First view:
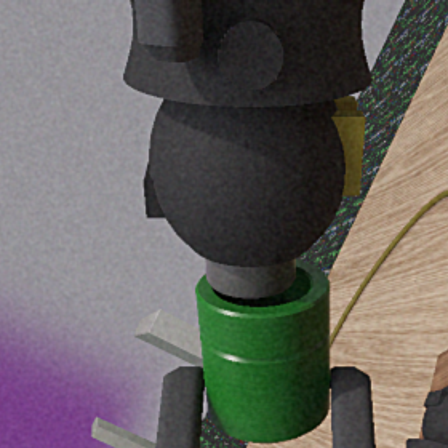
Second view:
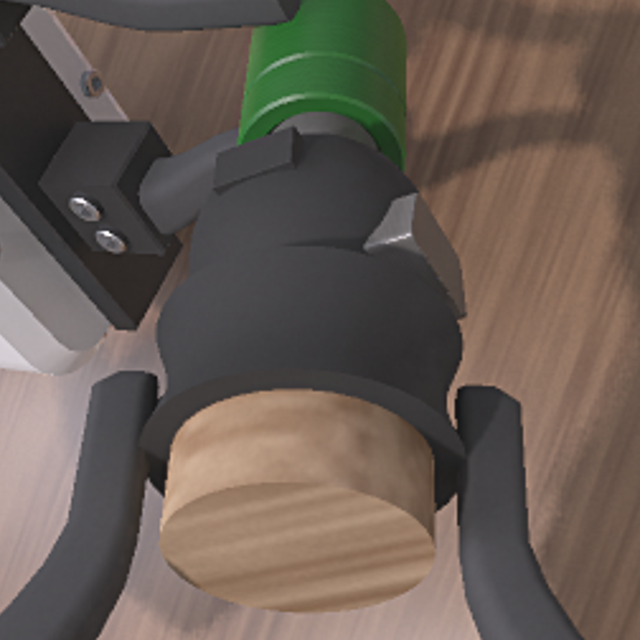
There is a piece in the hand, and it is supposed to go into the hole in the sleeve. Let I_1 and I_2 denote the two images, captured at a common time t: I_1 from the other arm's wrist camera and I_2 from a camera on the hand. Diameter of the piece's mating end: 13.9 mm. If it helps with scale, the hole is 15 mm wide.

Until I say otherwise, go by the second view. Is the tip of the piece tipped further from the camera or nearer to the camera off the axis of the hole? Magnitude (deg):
2° nearer

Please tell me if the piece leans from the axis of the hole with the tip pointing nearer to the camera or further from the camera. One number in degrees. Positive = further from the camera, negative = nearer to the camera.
-2

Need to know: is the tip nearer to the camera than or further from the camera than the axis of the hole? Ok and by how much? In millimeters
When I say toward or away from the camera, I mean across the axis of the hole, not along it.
2 mm nearer
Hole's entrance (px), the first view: (262, 283)
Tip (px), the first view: (250, 278)
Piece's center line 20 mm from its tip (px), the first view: (249, 149)
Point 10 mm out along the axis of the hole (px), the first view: (259, 221)
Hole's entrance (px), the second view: (320, 163)
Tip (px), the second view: (321, 153)
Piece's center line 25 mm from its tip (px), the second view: (311, 312)
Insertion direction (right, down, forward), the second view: [0.05, -0.80, 0.60]
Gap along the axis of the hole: 0 mm
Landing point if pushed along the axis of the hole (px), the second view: (321, 150)
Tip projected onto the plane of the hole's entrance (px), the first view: (251, 280)
